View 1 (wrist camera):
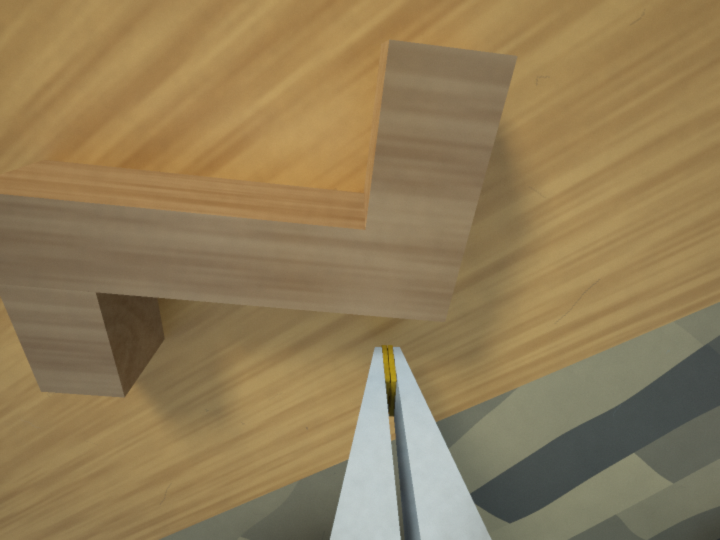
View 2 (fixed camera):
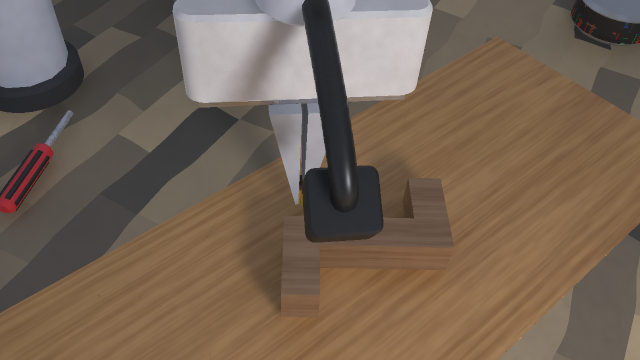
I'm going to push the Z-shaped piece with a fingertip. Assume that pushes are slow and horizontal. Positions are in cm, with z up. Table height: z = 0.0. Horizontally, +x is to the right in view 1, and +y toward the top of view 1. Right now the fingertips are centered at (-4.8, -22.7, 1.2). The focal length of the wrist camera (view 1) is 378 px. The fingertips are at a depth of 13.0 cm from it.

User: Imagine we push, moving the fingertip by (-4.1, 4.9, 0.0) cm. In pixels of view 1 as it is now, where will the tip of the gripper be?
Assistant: (244, 232)

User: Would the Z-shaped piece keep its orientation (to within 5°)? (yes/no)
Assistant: no
